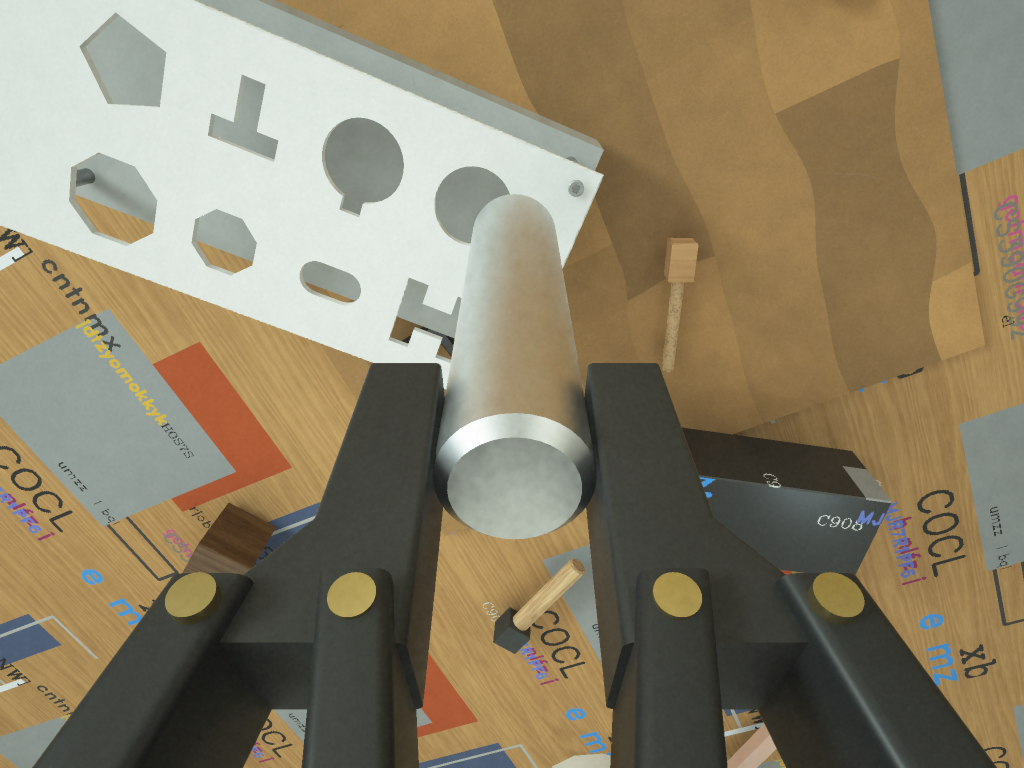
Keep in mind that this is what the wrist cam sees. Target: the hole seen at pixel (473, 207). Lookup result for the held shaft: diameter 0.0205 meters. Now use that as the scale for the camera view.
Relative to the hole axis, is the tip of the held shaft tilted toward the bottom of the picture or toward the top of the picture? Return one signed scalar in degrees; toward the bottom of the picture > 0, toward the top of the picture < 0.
-6
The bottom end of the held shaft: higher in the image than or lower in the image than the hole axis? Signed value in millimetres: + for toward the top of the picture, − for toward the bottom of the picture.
-3
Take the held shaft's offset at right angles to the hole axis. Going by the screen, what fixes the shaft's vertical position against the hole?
Bring it higher
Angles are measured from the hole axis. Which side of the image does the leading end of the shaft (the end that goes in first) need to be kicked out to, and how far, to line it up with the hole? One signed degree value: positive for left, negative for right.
-3°
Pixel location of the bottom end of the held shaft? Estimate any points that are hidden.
[514, 233]
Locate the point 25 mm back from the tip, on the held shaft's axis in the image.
[514, 271]
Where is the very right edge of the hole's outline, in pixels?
[512, 207]
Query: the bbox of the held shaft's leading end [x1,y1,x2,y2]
[481, 200, 547, 264]
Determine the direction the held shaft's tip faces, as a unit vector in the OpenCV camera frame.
[0.00, -0.54, 0.84]
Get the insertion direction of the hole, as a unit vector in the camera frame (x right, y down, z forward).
[0.05, -0.45, 0.89]
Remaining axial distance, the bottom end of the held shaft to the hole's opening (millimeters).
Unclear when looking along the axis: about 3 to 21 mm. A side view would help.
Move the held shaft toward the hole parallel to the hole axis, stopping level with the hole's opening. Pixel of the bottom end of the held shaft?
[516, 220]
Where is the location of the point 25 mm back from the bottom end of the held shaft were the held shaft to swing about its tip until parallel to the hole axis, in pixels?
[508, 260]
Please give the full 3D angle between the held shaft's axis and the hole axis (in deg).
6°
